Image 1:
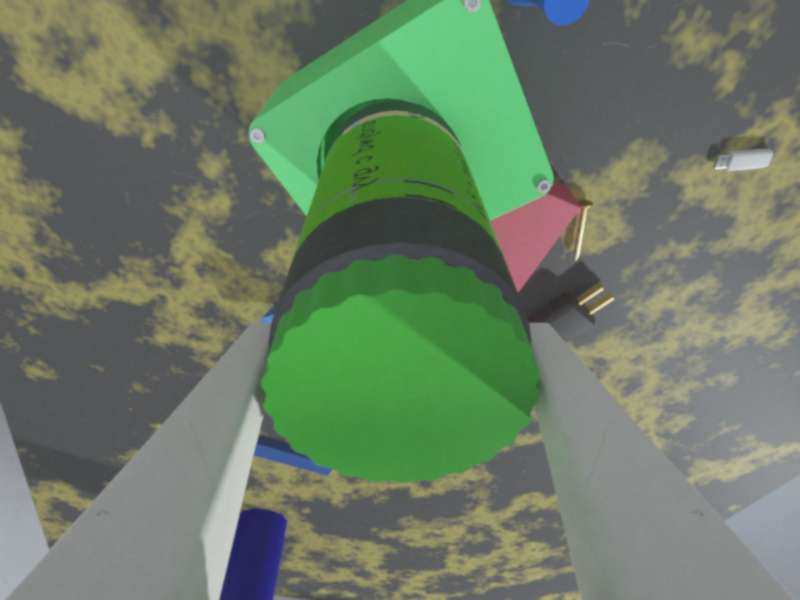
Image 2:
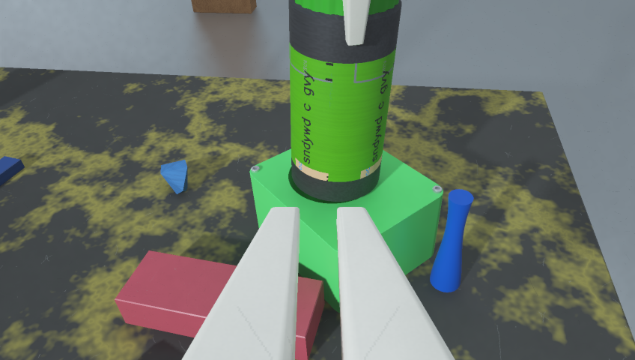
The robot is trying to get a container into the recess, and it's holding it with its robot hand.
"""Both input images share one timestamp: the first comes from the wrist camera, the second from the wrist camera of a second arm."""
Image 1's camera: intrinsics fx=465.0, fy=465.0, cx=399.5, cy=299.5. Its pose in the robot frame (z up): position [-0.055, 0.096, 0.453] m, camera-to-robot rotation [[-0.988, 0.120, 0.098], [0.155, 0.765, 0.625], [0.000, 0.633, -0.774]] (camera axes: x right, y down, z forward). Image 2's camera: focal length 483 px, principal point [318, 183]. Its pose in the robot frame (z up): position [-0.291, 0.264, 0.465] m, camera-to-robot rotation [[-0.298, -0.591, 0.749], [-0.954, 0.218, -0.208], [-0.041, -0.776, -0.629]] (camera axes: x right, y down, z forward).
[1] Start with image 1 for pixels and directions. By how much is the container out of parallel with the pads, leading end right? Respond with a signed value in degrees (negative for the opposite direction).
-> -1
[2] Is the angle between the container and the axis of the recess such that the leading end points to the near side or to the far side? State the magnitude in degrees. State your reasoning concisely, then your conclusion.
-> If it were straight, the container would be seen about 24° from end-on
It's seen about 20° from end-on
Its tail end leans 24 - 20 = 4° to the near side, so its leading end points to the far side
So: Far side, 4°
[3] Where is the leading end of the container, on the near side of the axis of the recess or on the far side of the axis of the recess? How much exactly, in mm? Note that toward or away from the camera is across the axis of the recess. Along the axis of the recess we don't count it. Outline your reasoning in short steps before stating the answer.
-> Image 1: leading end at [395, 172], recess at [387, 172]
Image 2: leading end at [335, 174], recess at [333, 173]
Let g be the gap along the axis, d the offset away from image 1's camera, and s the offset to the right in image 1
s ≈ 3.6 mm
In image 1 it looks -0.2 mm out along the axis: 0.41 g + 0.91 d - 0.02 s = -0.2
In image 2 it looks -0.6 mm out along the axis: 0.79 g - 0.07 d - 0.61 s = -0.6
Solving: g = 1.9 mm, d = -1.0 mm
So: Near side, 1.0 mm
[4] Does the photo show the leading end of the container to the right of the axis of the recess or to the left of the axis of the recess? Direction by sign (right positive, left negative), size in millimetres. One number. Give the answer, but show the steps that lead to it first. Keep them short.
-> Leading end at [395, 172], recess at [387, 172]
Gap along the axis ≈ 1.9 mm
Pushed straight in, it lands at [395, 170]
Its miss has a component of 8.1 px right
Scale that way ≈ 2.24 px/mm
Offset = 8.1 / 2.24 = 3.6 mm
So: 3.6
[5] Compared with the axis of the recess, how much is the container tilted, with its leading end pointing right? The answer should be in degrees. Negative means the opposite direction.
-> -1
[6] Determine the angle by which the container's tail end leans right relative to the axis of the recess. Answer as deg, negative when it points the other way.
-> 1
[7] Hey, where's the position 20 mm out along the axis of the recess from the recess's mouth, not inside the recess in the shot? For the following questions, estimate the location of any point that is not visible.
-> [386, 192]
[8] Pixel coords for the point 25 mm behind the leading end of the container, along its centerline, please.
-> [396, 194]
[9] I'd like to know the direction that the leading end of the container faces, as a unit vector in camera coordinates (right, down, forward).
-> [-0.02, -0.58, 0.81]
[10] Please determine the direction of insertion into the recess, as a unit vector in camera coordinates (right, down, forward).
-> [0.00, -0.63, 0.77]
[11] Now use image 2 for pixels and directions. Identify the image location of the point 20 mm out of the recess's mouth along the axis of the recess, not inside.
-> [332, 150]
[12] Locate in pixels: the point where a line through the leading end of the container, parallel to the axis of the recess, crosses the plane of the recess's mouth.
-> [335, 176]
